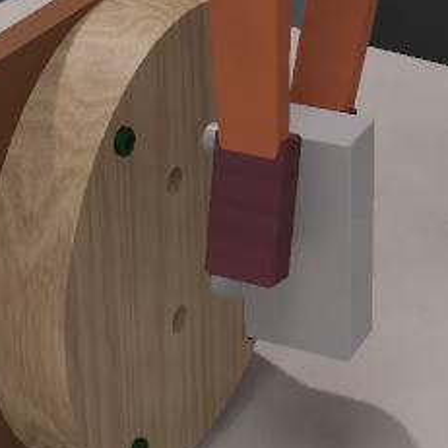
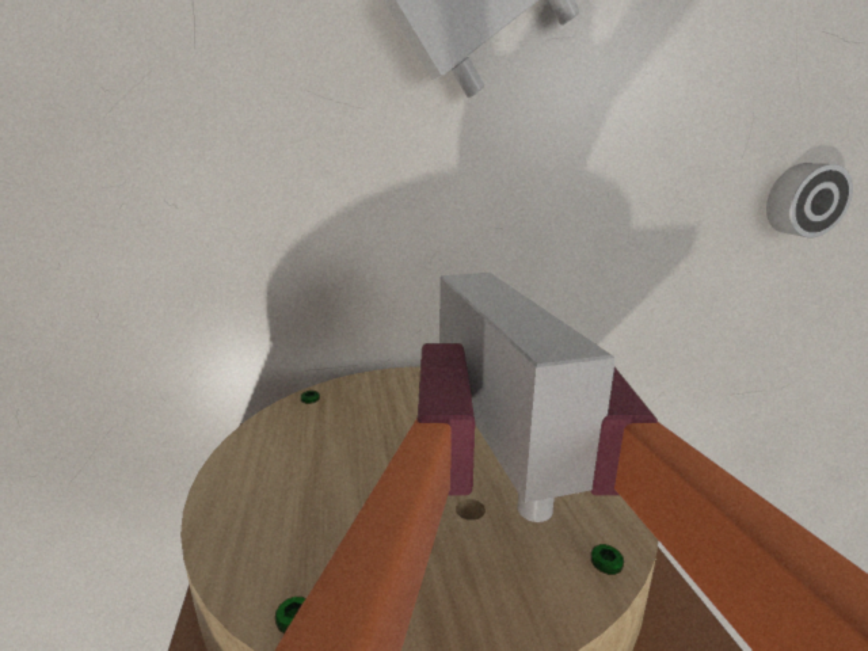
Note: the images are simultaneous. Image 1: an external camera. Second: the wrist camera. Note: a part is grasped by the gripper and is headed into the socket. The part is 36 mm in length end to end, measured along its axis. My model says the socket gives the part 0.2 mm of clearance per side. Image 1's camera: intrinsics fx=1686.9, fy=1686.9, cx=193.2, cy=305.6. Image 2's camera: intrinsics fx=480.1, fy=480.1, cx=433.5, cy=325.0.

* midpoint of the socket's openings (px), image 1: (177, 251)
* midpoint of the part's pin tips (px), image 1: (211, 210)
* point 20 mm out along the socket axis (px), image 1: (254, 270)
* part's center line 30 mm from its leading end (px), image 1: (335, 238)
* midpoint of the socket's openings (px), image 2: (451, 461)
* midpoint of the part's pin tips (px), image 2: (498, 455)
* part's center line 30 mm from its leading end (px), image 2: (505, 334)
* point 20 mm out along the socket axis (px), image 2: (453, 395)
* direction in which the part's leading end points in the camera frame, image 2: [0.00, 0.93, 0.36]
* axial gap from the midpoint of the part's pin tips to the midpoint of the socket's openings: 13 mm
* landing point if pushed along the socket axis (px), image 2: (496, 500)
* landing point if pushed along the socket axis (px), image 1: (161, 199)
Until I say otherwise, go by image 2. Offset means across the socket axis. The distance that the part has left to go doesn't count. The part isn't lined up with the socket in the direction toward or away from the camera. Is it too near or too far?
Too near
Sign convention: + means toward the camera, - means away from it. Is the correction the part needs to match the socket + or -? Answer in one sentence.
The correction is -.
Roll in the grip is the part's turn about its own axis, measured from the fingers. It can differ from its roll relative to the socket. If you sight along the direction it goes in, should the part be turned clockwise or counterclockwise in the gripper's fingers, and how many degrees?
Clockwise, 14.8 degrees
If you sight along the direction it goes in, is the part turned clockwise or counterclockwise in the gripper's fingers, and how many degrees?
Counterclockwise, 14.8 degrees
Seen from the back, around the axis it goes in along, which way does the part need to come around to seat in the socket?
Clockwise
